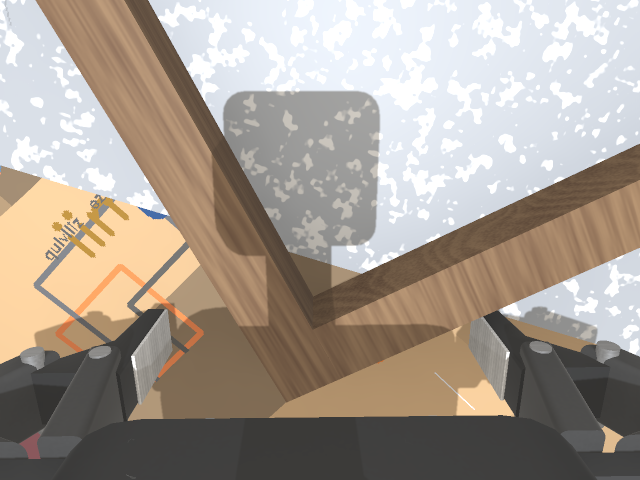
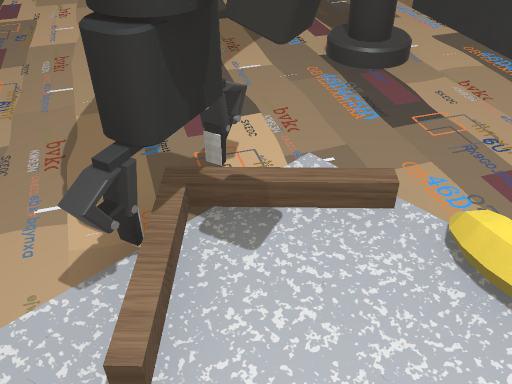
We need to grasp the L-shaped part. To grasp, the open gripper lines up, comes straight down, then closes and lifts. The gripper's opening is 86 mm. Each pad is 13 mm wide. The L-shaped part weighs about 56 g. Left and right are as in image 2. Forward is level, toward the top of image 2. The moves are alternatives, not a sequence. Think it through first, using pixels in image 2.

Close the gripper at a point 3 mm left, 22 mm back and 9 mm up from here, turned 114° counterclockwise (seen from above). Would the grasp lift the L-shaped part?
Open fingertips: (97, 204) and (239, 208)
Their height above the table: 17 mm
Way in: clear.
The fingers overlap it by 4 mm from their tips.
Width at the pads: 16 mm
Once gripped, the pads press on it head-on.
Weight: about 56 g
Center of mass: (227, 220), 36 mm horizontally from the middle of where it's gripped
The pads can hold that.
Answer: Yes

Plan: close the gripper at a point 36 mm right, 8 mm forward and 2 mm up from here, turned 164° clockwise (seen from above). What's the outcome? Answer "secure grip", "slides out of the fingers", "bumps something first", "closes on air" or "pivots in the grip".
Open fingertips: (216, 228) and (247, 151)
Their height above the table: 9 mm
Way in: clear.
The fingers overlap it by 11 mm from their tips.
Width at the pads: 18 mm
Once gripped, the pads press on it head-on.
Weight: about 56 g
Center of mass: (227, 220), 34 mm horizontally from the middle of where it's gripped
The pads can hold that.
Answer: secure grip

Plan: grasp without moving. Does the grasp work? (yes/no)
Open fingertips: (135, 236) and (213, 163)
Their height above the table: 7 mm
Way in: clear.
The fingers overlap it by 13 mm from their tips.
They meet a corner or a slope.
That's too steep for friction to hold.
Answer: no

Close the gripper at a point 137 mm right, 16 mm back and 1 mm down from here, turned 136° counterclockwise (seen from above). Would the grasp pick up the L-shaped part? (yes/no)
Open fingertips: (333, 227) and (454, 197)
Their height above the table: 7 mm
Way in: clear.
Between the pads: nothing. They close 3 mm to the side of it.
Answer: no

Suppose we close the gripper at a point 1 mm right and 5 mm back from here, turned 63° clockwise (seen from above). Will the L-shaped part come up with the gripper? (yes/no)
Open fingertips: (111, 201) and (245, 201)
Their height above the table: 7 mm
Way in: a finger hits the L-shaped part at (246, 178).
Answer: no

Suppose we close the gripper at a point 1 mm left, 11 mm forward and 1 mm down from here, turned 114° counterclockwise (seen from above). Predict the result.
Open fingertips: (116, 185) and (244, 189)
Their height above the table: 7 mm
Way in: a finger hits the L-shaped part at (244, 167).
Answer: A finger hits the L-shaped part on the way in.
